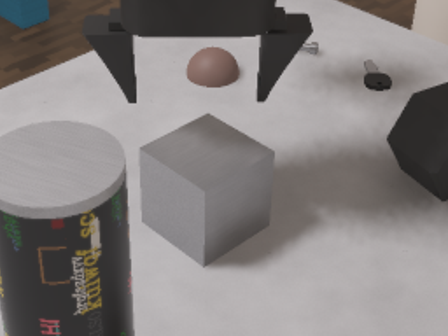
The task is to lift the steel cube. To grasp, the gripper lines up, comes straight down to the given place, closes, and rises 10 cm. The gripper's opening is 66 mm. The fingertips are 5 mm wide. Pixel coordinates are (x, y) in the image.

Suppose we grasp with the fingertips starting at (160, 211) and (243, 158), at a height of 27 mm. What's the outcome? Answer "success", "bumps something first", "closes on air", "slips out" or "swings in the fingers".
success
